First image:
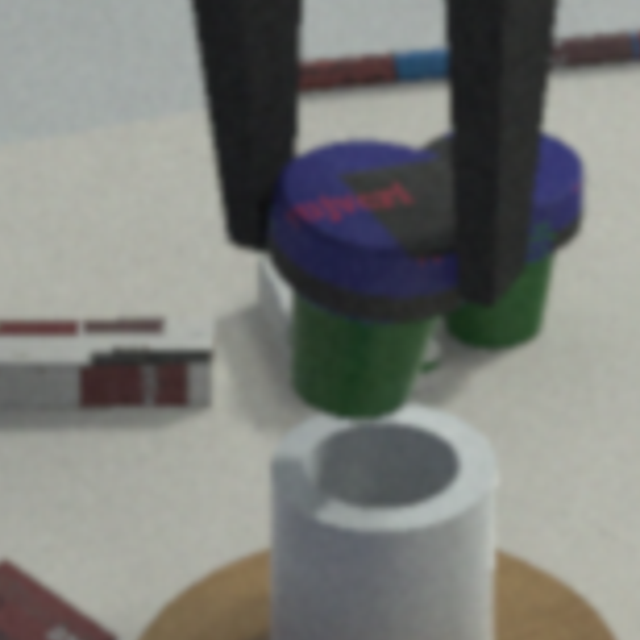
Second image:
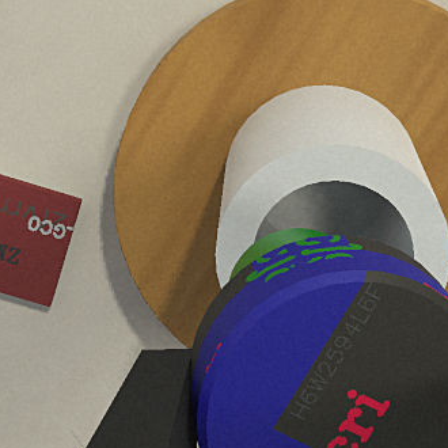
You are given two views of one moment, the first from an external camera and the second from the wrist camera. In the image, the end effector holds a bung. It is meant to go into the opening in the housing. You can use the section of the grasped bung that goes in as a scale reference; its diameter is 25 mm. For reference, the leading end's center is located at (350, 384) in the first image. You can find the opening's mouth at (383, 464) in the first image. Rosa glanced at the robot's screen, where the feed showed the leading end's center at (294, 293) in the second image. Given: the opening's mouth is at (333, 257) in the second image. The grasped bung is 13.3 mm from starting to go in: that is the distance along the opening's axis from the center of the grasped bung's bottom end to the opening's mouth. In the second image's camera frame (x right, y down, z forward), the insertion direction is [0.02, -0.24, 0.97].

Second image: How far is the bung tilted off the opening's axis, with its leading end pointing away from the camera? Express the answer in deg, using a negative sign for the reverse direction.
1.1

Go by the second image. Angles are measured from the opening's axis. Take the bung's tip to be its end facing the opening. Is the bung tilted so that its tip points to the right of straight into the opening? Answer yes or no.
no
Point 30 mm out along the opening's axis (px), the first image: (385, 305)
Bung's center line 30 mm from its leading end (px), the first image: (379, 229)
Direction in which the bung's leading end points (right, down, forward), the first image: [-0.19, 0.92, 0.35]
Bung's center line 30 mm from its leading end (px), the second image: (338, 390)
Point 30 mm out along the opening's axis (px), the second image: (346, 346)
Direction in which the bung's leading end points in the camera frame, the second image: [-0.13, -0.20, 0.97]
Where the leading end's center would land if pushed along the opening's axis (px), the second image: (292, 257)
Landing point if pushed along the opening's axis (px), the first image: (349, 454)
